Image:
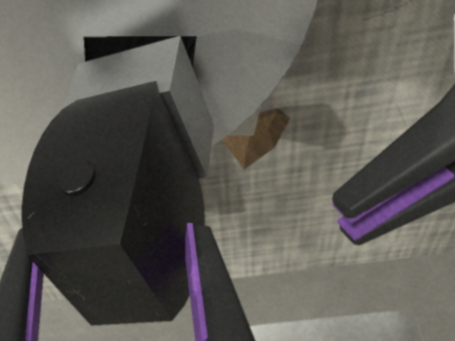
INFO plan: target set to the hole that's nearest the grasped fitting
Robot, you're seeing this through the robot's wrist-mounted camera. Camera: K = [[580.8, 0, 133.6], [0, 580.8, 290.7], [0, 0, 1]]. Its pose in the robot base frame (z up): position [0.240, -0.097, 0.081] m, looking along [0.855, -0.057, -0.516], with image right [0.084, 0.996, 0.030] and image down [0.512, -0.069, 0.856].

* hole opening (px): (138, 82)
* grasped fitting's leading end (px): (148, 92)
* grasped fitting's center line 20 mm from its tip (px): (131, 165)
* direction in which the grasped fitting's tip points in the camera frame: [0.17, -0.84, 0.51]
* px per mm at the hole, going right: 4.9
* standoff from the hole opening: 3 mm
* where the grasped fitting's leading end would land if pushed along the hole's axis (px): (148, 80)
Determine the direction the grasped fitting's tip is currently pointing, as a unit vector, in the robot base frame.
[0.02, 0.20, -0.98]
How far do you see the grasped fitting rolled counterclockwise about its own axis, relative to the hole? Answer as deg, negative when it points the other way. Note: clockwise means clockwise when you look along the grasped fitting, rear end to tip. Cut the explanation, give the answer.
24.3
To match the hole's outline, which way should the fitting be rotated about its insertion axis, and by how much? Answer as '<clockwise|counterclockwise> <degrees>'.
clockwise 24.3
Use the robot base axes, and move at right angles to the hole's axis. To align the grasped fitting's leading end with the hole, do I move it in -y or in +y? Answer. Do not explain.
-y
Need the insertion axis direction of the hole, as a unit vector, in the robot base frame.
[0.00, 0.00, -1.00]
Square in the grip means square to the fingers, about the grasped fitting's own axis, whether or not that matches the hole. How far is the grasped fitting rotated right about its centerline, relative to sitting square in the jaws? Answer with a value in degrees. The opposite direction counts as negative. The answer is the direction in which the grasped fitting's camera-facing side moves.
-24.3
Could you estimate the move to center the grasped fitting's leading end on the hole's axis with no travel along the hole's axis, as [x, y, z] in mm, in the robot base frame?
[0.4, -1.9, 0.0]
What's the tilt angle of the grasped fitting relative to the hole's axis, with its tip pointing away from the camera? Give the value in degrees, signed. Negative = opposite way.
0.9
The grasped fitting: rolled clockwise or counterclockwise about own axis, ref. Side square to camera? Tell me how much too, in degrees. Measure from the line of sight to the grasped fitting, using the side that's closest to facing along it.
counterclockwise, 32.5°
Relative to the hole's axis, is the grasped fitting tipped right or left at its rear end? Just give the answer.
left
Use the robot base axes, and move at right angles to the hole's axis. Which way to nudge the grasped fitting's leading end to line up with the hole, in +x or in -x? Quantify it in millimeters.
0 mm
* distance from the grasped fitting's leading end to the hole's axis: 2 mm
